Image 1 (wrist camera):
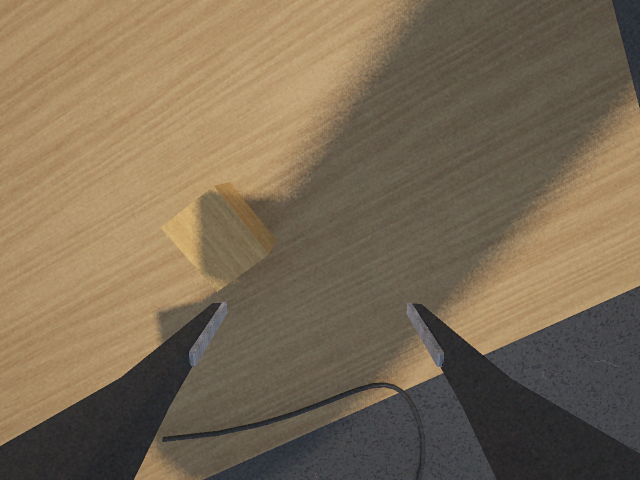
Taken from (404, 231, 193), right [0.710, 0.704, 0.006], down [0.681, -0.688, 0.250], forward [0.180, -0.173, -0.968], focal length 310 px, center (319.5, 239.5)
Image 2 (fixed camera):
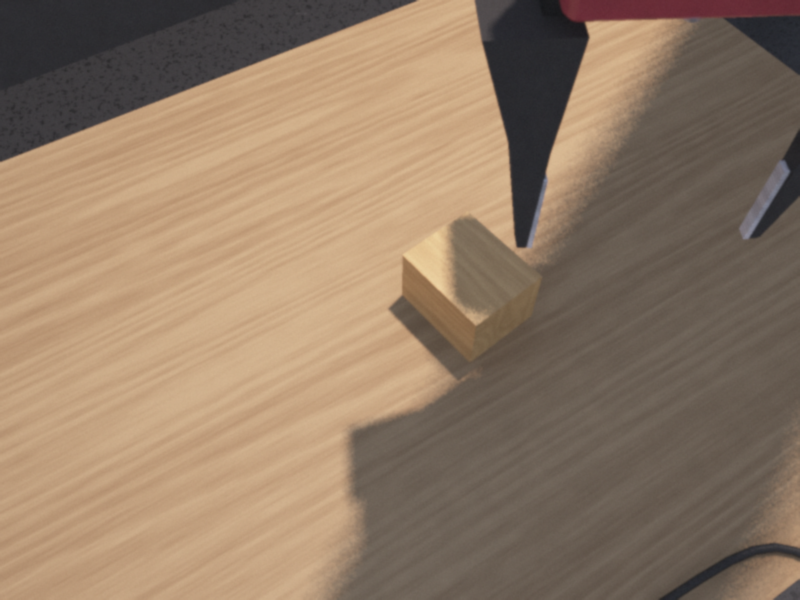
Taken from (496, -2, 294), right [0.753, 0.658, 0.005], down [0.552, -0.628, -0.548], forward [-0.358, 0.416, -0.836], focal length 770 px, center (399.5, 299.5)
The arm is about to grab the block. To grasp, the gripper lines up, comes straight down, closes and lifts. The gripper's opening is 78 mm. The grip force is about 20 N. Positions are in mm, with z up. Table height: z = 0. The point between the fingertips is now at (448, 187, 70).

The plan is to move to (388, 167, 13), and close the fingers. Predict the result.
It's held firmly, and lifts cleanly.
